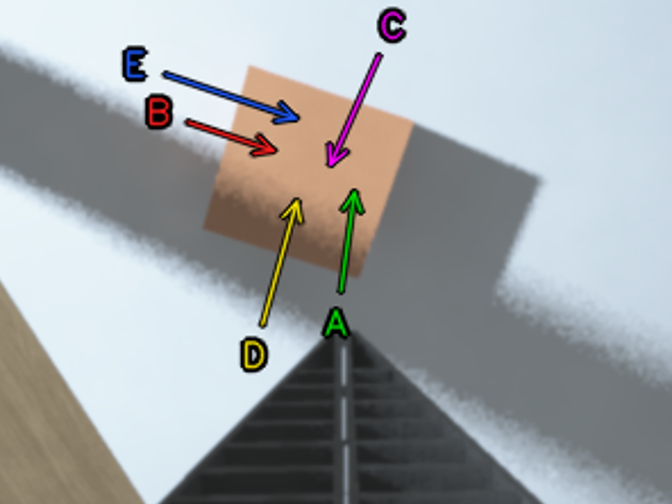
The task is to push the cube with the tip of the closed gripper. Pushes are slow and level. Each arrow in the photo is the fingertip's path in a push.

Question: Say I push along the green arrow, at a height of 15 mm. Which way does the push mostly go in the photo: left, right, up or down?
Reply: up

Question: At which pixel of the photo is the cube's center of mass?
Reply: (309, 167)

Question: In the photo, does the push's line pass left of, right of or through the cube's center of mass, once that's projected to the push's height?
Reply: Right of it

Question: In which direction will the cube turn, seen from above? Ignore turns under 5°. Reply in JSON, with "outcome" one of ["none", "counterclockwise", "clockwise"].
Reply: {"outcome": "counterclockwise"}
